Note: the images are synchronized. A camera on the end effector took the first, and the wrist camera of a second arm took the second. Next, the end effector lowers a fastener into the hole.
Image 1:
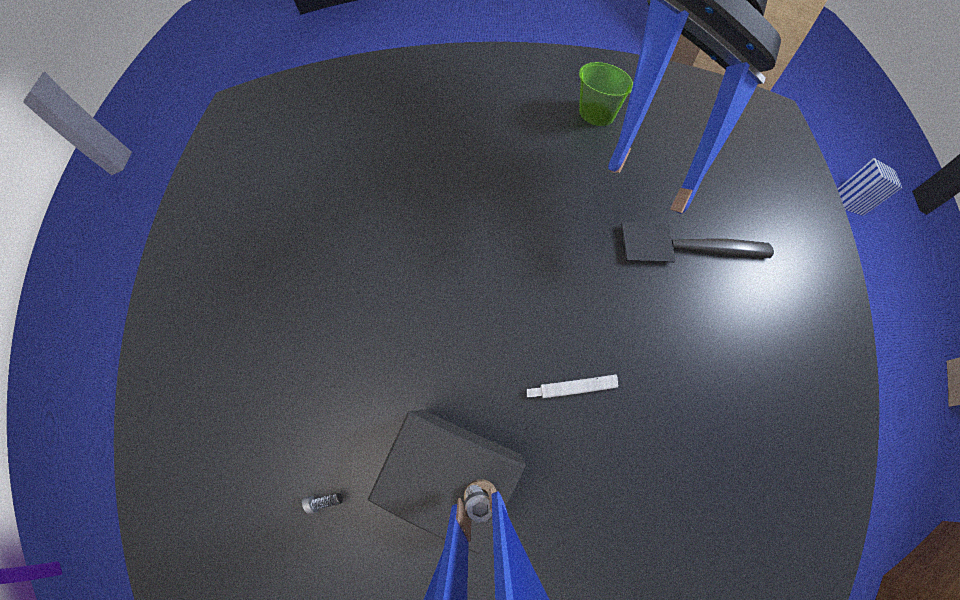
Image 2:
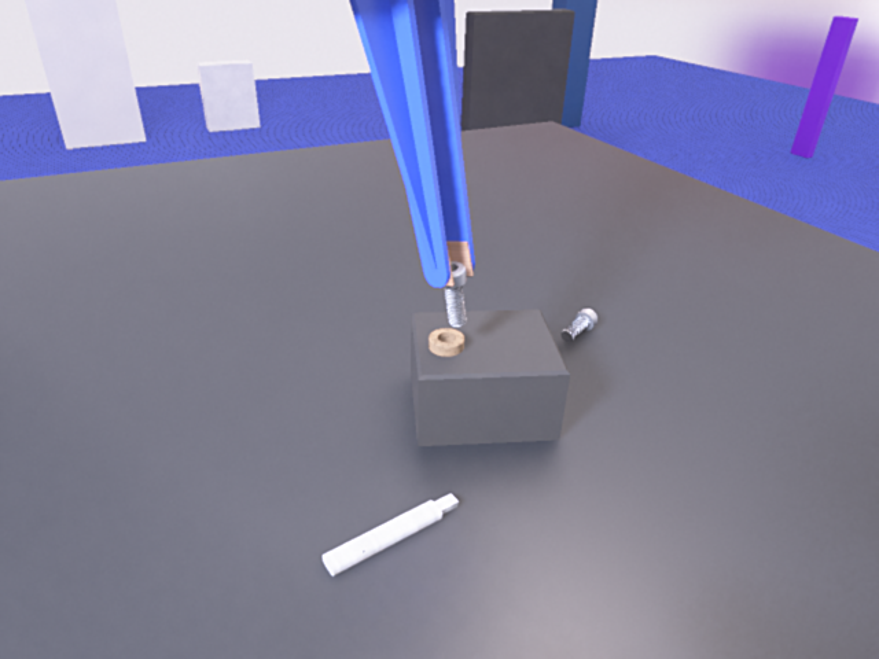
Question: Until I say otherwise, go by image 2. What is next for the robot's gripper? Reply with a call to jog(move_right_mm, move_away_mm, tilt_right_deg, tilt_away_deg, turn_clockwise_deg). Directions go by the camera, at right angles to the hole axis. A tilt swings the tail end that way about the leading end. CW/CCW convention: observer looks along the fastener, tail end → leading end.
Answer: jog(-4.8, 3.2, 8, 5, 0)
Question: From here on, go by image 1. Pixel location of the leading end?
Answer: [473, 492]
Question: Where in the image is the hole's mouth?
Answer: [480, 496]
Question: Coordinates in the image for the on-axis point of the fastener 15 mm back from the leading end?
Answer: [477, 500]
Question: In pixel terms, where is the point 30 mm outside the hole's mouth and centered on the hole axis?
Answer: [475, 514]
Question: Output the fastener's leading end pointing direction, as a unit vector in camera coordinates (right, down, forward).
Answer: [-0.11, 0.28, 0.95]
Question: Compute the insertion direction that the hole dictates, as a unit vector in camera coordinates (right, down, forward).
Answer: [0.06, 0.28, 0.96]
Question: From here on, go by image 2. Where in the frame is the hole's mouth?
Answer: [446, 337]
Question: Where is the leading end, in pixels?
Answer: [457, 321]
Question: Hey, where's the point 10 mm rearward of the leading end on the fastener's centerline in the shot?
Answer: [455, 303]
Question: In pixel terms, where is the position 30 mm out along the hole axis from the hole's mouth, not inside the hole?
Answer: [448, 280]
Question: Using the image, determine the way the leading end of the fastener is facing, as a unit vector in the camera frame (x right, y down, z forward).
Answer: [0.12, 0.80, 0.59]
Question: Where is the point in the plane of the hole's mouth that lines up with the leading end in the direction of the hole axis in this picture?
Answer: [456, 341]
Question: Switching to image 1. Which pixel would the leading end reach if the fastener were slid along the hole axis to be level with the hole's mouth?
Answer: [475, 487]
